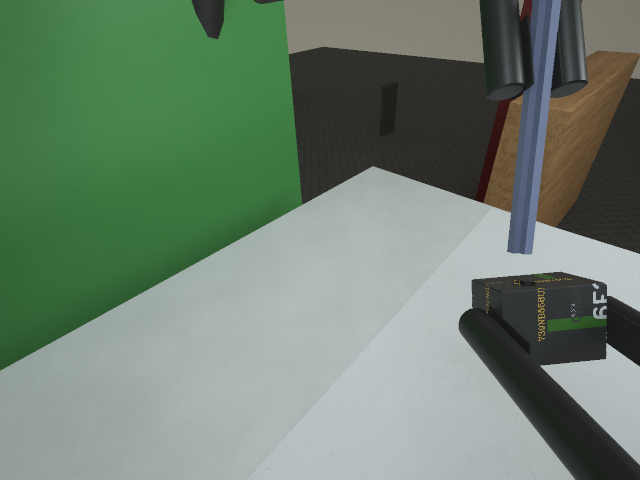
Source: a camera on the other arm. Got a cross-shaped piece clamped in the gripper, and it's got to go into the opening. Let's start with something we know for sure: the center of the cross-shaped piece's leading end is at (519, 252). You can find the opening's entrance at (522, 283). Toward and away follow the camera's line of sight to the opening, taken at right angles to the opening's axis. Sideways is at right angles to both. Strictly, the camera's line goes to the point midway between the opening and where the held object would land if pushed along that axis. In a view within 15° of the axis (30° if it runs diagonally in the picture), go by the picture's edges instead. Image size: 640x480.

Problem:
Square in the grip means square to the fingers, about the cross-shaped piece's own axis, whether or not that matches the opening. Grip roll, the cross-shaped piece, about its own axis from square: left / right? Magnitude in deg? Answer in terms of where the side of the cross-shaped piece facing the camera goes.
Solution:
Right, 10°
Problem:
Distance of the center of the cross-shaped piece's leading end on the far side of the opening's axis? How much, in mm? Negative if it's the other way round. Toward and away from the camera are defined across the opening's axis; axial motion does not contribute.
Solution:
1
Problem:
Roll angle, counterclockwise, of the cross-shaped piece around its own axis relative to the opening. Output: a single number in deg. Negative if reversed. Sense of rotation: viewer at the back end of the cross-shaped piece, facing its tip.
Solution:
8
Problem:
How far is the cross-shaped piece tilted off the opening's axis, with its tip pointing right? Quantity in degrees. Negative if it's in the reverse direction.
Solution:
-6
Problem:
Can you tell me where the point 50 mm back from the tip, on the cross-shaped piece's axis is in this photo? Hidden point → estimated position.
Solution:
(535, 108)
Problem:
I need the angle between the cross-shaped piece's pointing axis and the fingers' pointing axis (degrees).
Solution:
13°
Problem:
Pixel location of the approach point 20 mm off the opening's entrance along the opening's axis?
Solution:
(521, 228)
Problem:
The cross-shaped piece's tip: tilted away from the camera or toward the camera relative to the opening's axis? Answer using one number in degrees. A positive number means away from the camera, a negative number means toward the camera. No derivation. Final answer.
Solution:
1
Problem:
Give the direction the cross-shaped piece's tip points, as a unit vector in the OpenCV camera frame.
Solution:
[-0.01, 0.98, 0.17]
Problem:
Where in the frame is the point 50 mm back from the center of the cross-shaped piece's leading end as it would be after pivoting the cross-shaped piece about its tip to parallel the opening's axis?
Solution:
(516, 111)
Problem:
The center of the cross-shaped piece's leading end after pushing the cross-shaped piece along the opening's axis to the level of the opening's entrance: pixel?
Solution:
(520, 282)
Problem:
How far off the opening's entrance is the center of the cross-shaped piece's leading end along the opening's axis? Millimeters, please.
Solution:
11 mm
